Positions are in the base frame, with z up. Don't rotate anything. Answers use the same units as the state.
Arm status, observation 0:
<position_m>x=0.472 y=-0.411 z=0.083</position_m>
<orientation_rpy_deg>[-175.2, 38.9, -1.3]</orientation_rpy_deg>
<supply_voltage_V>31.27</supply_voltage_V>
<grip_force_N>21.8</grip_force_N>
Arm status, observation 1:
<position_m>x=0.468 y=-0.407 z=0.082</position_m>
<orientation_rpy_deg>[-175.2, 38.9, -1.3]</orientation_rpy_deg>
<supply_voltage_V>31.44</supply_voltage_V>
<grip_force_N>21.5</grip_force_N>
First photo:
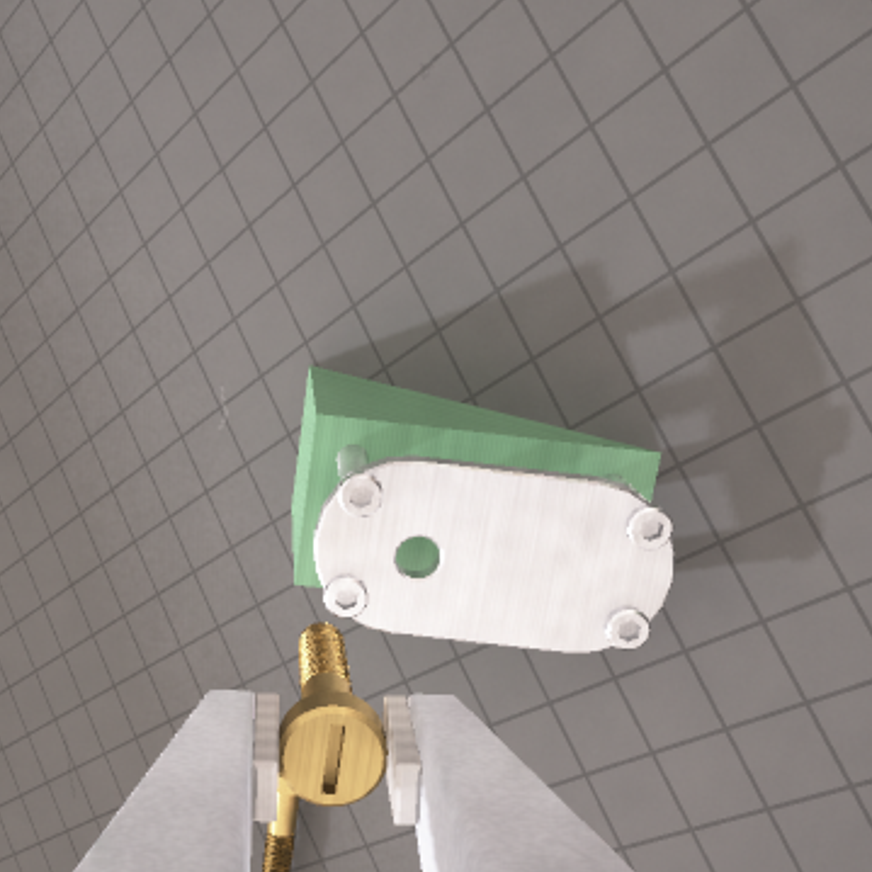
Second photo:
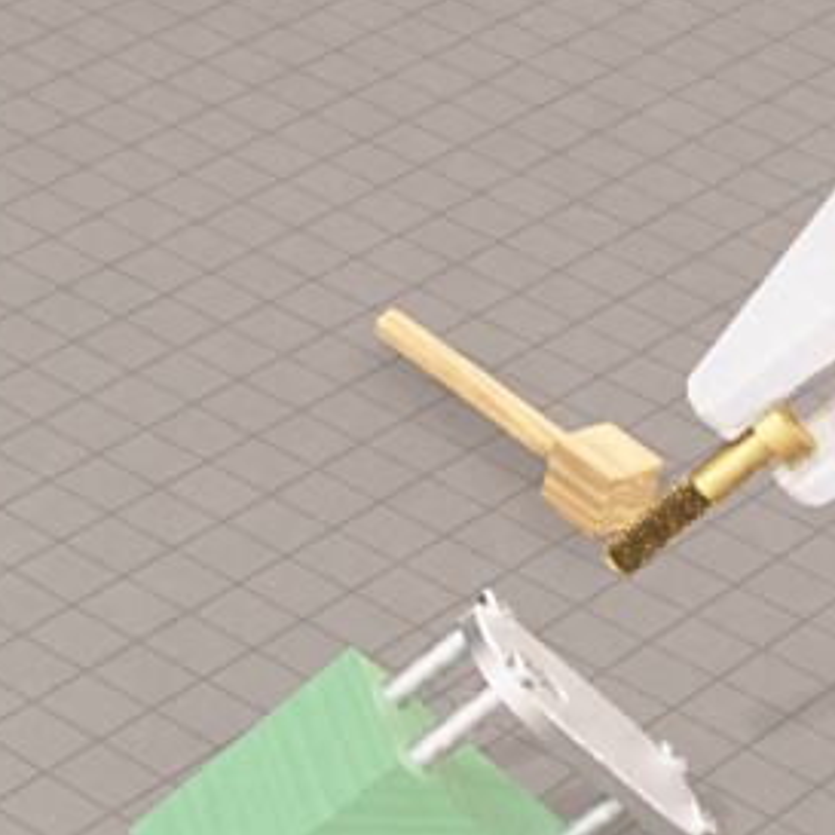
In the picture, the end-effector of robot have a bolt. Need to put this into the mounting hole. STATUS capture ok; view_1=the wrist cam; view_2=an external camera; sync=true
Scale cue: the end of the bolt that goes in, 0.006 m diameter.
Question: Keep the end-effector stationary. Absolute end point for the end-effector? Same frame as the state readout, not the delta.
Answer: x=0.468 y=-0.407 z=0.082
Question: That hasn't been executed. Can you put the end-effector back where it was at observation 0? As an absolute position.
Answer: x=0.472 y=-0.411 z=0.083
